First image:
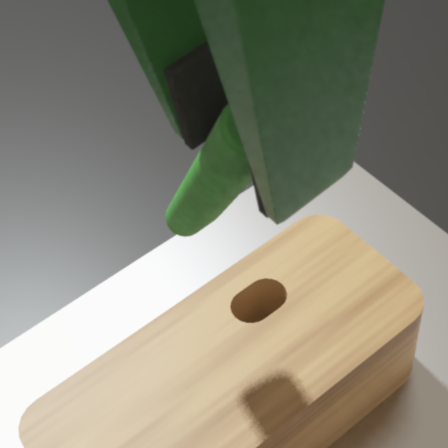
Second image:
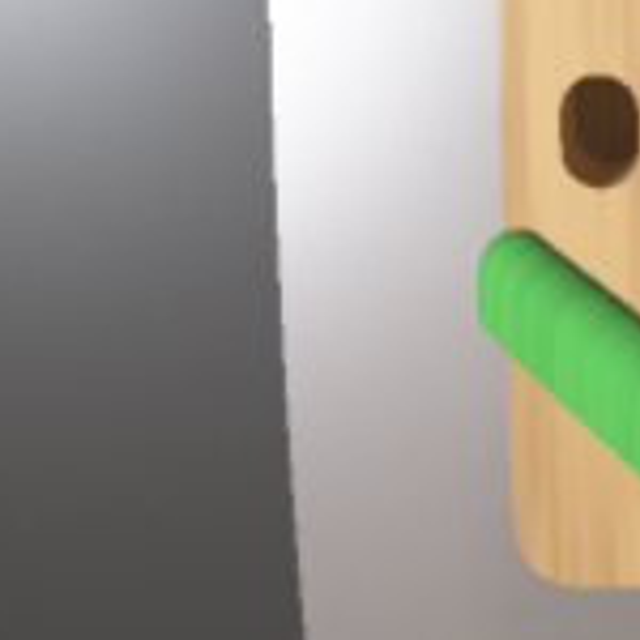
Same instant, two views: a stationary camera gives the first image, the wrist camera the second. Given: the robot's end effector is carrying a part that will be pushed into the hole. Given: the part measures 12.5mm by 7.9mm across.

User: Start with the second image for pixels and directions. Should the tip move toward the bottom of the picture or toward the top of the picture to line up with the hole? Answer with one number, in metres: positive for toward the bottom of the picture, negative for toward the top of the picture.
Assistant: -0.0105
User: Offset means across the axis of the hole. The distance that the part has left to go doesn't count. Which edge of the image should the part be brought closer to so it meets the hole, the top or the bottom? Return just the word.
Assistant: top
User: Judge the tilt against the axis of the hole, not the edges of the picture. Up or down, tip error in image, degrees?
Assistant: Up 9.3°
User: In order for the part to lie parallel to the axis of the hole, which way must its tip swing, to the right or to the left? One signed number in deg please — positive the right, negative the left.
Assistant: 32.0
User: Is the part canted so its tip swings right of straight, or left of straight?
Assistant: Left
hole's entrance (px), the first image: (258, 300)
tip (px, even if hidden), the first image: (193, 211)
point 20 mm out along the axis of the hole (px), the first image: (256, 246)
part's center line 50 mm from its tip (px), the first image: (234, 157)
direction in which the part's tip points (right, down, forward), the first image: [-0.23, 0.15, 0.96]
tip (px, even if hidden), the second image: (510, 281)
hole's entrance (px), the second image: (599, 131)
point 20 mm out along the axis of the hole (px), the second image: (584, 159)
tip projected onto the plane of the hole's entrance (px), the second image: (548, 215)
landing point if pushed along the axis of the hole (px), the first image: (206, 308)
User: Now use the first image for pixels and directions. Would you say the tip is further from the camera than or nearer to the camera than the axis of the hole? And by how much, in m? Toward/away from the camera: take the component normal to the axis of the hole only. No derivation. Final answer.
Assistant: nearer, 0.0007 m
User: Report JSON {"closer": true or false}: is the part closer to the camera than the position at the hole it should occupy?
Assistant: {"closer": true}
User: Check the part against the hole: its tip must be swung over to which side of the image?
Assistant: Right
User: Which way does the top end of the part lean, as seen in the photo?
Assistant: Right
